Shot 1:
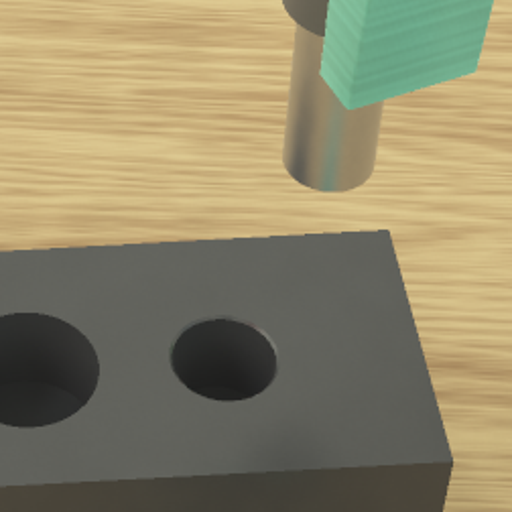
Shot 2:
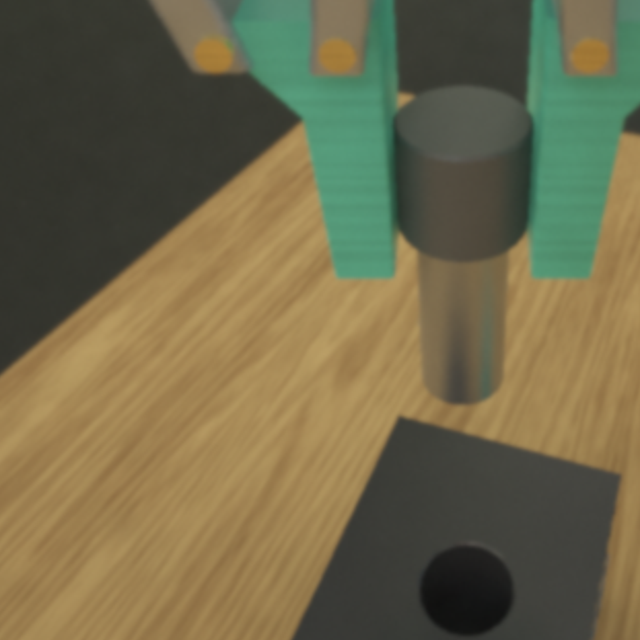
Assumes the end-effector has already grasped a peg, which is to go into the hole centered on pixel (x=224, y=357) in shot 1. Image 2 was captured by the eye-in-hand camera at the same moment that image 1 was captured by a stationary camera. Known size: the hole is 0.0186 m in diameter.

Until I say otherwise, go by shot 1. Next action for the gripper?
Shift the peg 13.9 mm left and 9.7 mm towards the camera. Then push it straight in.
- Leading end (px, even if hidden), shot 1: [327, 167]
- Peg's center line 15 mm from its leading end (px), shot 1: [335, 103]
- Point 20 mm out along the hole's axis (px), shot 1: [230, 283]
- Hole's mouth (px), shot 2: [466, 587]
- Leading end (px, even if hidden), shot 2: [462, 379]
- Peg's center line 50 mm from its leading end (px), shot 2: [463, 156]
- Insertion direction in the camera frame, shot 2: [0.00, 0.81, 0.59]
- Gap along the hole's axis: 41.2 mm
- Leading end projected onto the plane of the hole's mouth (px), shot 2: [462, 510]
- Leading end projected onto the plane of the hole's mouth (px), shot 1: [306, 326]
